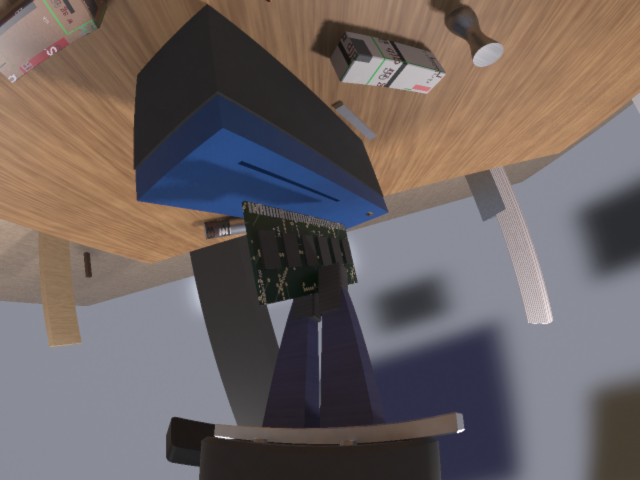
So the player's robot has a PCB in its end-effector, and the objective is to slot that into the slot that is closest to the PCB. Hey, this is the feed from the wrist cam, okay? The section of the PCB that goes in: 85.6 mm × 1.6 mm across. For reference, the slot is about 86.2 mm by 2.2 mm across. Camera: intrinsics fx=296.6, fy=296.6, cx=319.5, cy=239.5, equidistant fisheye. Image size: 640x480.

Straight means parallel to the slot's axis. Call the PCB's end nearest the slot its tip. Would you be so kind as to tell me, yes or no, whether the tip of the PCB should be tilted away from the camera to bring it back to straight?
Yes

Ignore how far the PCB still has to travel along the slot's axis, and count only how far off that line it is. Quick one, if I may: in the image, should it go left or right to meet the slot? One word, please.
right

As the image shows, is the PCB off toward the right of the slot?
No

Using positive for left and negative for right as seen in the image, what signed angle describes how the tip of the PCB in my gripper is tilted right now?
-4°

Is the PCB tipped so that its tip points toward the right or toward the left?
Its tip points toward the right.

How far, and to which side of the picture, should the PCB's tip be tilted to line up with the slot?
4° to the left
